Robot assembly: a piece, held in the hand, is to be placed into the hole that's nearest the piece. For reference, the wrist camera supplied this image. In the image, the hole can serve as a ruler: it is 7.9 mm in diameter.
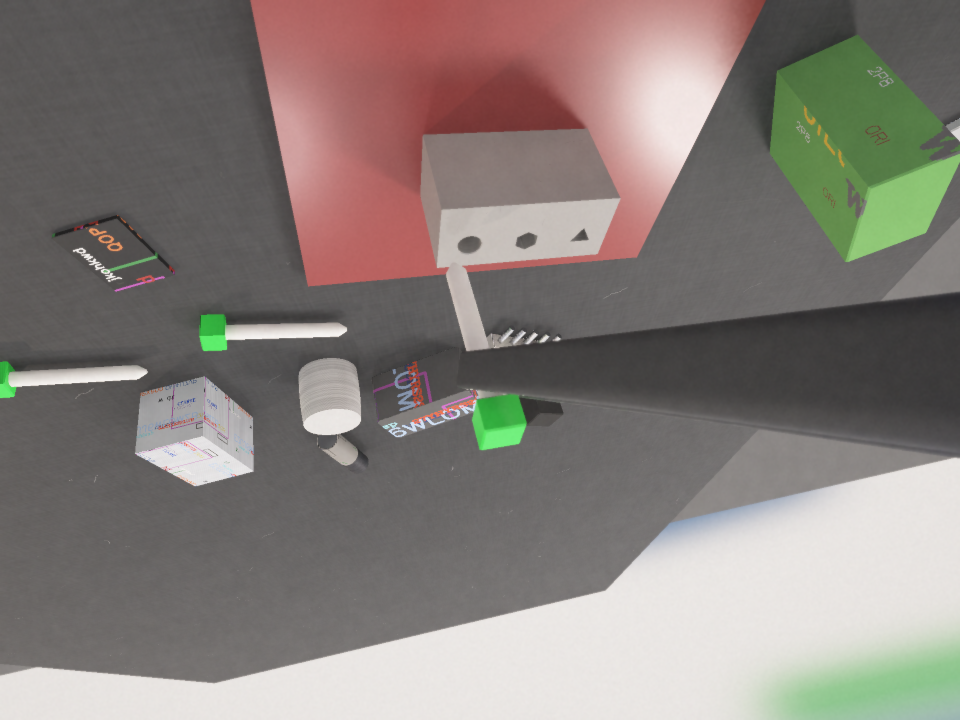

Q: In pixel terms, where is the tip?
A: (453, 264)
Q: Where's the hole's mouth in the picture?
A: (469, 245)
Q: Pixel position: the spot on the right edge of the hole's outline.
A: (481, 242)
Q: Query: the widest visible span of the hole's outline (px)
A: 24 px
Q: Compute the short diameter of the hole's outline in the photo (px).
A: 16 px
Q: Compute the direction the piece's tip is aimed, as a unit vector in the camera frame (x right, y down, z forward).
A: [-0.23, -0.82, 0.52]
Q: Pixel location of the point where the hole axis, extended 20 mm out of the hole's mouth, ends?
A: (482, 293)
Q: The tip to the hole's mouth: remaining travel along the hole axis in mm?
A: 7.4 mm
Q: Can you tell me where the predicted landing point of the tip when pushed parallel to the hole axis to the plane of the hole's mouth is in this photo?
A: (449, 246)
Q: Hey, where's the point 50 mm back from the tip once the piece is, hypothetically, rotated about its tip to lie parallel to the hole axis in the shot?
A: (488, 403)
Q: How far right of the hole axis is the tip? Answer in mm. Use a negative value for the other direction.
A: -6.5
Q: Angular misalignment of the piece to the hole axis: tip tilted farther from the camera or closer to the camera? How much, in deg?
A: Farther, 1 deg
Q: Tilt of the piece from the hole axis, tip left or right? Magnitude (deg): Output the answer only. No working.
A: Left, 1 deg
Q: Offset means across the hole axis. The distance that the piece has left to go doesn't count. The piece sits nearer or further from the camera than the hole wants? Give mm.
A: Nearer, 1.9 mm.
